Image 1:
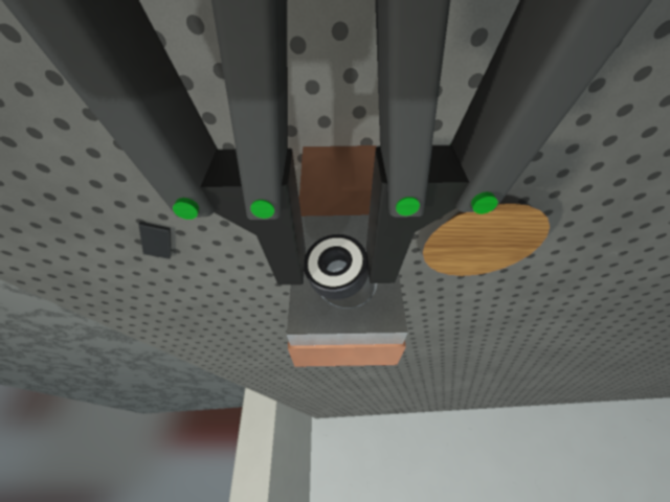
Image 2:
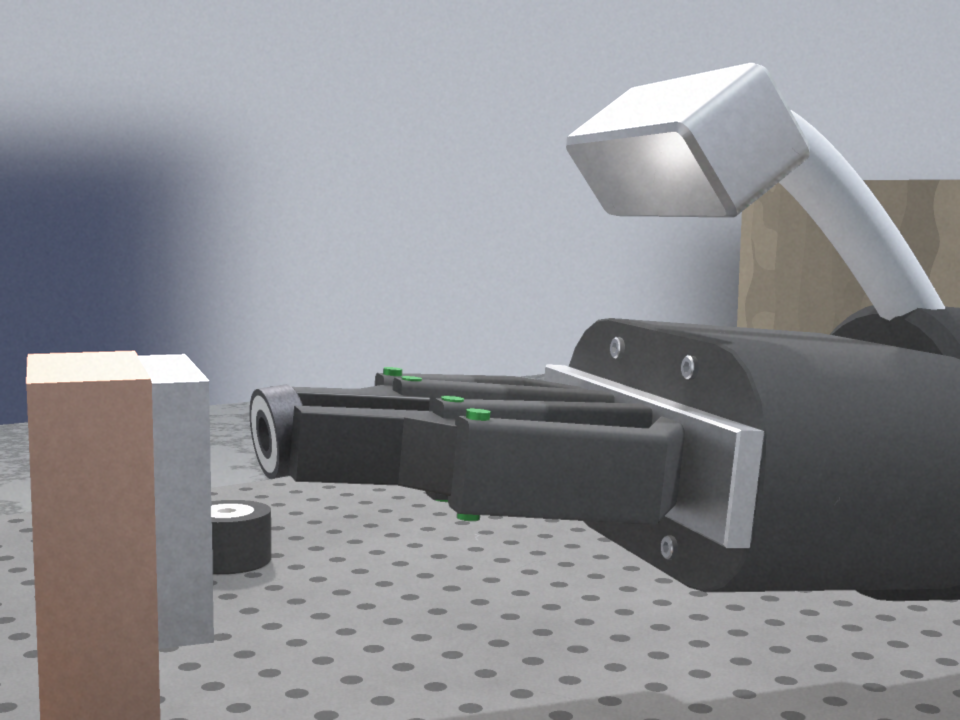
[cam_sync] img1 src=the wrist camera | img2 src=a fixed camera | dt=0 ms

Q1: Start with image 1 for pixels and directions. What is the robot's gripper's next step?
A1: Tilt the grasped ball bearing's tail end 8° to the right and 6° further from the camera, pivoting on its leading end. Move the grasped ball bearing 3 mm to the right and 4 mm further from the camera. Then push it straight in.
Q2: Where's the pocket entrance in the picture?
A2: (346, 280)
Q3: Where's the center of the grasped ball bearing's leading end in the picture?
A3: (338, 270)
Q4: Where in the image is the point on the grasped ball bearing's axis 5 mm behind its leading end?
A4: (335, 263)
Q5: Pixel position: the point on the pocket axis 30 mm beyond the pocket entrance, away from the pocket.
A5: (348, 223)
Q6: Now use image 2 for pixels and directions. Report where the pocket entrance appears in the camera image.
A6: (198, 462)
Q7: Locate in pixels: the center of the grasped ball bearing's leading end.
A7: (263, 434)
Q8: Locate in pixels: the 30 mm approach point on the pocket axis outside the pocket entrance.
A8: (349, 453)
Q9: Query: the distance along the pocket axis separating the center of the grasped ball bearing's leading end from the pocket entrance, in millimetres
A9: 13
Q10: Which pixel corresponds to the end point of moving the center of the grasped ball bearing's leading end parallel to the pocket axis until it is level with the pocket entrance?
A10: (196, 437)
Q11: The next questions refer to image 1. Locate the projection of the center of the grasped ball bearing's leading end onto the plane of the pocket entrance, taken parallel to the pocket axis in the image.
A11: (338, 292)
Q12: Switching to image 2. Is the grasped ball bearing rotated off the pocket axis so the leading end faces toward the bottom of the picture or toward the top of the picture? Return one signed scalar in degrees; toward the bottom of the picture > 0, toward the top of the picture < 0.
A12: 7
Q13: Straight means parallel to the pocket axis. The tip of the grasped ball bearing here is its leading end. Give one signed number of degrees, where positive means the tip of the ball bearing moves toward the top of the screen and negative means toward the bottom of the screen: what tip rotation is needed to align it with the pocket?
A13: 7
